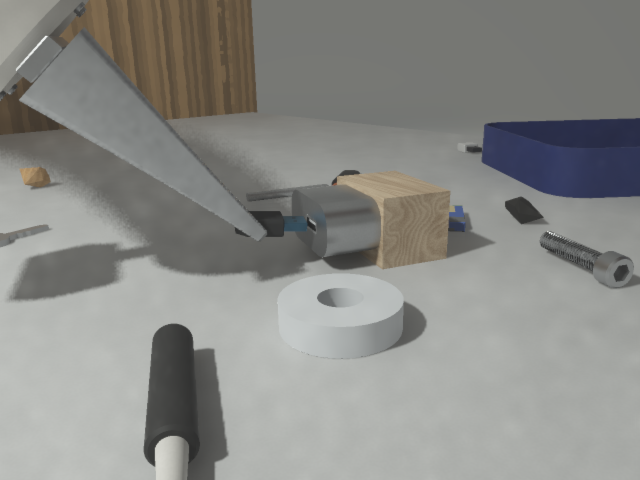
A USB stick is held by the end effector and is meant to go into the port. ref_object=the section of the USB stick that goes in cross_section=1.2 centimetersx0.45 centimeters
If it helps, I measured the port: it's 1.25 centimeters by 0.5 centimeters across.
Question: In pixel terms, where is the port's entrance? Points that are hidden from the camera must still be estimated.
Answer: (311, 224)
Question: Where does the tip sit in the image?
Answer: (305, 223)
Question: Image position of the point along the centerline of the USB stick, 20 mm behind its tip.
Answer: (266, 223)
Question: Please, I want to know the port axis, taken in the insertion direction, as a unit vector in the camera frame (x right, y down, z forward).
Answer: [0.93, -0.13, 0.34]
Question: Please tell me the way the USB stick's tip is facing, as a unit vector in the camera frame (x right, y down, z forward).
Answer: [0.98, -0.01, 0.20]
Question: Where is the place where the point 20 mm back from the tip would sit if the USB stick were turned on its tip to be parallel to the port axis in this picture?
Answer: (267, 228)
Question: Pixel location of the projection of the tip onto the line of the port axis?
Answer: (306, 224)
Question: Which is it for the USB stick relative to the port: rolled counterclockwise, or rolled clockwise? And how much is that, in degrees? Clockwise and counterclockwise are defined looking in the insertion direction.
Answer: clockwise, 2.0°
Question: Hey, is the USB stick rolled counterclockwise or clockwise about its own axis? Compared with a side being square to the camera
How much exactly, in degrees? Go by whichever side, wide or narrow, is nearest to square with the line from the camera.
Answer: clockwise, 18.0°
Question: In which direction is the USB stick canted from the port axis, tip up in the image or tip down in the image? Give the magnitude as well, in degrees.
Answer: down, 7.3°
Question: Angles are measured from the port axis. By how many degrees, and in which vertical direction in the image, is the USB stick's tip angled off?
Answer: 7.3° down
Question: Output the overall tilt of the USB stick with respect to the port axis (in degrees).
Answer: 11.2°
